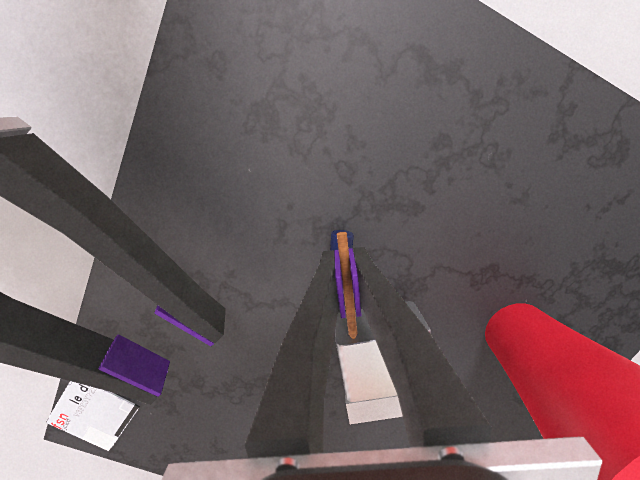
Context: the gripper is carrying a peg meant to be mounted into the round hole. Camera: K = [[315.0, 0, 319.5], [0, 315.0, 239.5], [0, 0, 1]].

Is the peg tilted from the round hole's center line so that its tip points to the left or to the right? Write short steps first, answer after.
Tip at (353, 337)
50 mm back along its center line: (345, 263)
If it were straight, that would be at (340, 262)
The difference has a component of 4.0 px to the right
At about 1.8 px/mm, that's 4.0 / 1.8 = 2.2 mm
Its rear end leans asin(2.2 / 50) = 3° that way, so its tip points to the left
Answer: left
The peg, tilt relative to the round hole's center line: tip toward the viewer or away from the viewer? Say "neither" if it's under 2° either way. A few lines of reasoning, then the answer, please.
If it were straight, the peg would be seen about 54° from end-on
It's seen about 51° from end-on
Its rear end leans 54 - 51 = 3° toward the viewer, so its tip points away from the viewer
Answer: away
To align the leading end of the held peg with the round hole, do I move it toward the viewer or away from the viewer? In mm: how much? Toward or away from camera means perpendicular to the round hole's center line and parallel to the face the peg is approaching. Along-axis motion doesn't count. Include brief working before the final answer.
Tip at (353, 337), round hole at (349, 332)
Gap along the axis ≈ 0.2 mm
Pushed straight in, it lands at (353, 338)
Its miss has a component of 5.8 px toward the viewer
Scale that way ≈ 0.98 px/mm
Offset = 5.8 / 0.98 = 5.9 mm
Answer: away, 5.9 mm
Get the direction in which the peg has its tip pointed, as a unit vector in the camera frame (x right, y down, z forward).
[0.13, 0.93, 0.35]
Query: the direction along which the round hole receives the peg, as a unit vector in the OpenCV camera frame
[0.17, 0.94, 0.31]
